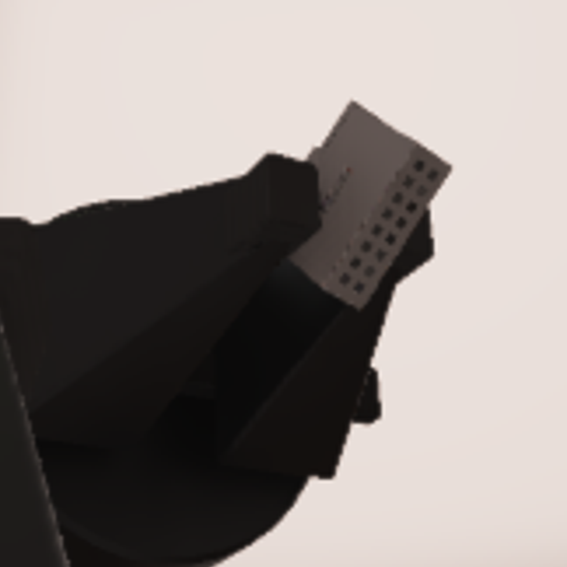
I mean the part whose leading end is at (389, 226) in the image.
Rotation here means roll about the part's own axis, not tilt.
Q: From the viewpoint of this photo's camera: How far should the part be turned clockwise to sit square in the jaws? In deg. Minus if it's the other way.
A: -16.1
